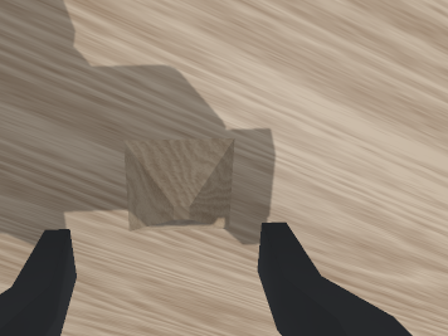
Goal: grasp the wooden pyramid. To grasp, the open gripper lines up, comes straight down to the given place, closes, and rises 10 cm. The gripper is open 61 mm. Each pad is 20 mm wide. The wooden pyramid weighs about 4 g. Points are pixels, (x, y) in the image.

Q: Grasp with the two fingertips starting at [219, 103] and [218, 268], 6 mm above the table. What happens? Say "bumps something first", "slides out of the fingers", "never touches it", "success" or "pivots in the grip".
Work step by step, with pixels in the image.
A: Way in: clear.
The fingers overlap it by 8 mm from their tips.
They meet a corner or a slope.
That's too steep for friction to hold.
Answer: slides out of the fingers
